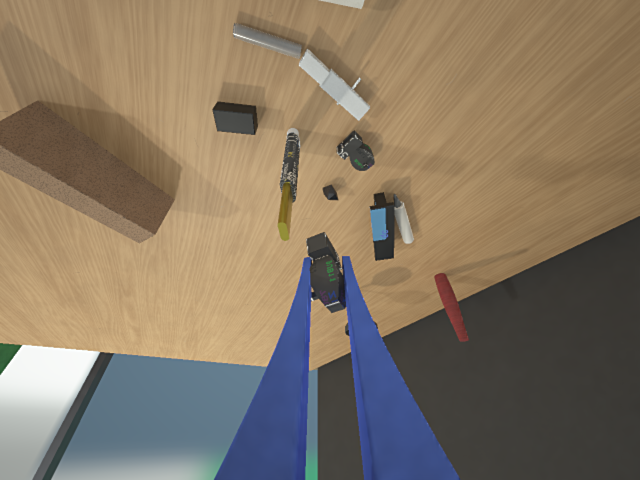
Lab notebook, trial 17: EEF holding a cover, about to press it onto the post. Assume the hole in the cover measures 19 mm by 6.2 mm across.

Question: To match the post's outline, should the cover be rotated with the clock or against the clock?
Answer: with
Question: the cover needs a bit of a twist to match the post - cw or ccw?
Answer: cw
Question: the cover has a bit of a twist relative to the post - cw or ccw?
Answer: ccw
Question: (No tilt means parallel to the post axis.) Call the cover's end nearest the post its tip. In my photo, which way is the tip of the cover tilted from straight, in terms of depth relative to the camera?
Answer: Away from the camera
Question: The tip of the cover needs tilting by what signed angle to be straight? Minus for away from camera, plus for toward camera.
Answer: +3°
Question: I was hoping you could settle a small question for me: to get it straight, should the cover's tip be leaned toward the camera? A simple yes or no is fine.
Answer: Yes
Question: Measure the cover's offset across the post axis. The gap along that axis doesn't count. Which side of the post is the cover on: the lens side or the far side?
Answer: the lens side
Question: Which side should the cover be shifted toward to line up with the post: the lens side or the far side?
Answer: the far side
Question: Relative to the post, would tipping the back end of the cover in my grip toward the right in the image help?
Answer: No
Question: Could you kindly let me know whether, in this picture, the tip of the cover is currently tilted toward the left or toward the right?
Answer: The tip is tilted toward the left.
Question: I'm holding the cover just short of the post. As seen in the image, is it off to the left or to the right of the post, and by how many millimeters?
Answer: To the right, 25.3 mm
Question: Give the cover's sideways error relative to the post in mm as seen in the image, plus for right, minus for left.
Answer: +25.3 mm
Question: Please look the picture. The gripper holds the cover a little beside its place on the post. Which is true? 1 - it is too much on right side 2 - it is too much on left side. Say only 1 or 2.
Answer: 1
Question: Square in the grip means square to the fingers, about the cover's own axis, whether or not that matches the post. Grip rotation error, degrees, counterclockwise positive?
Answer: +20°
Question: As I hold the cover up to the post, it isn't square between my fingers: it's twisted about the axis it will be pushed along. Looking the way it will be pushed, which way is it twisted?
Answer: Counterclockwise
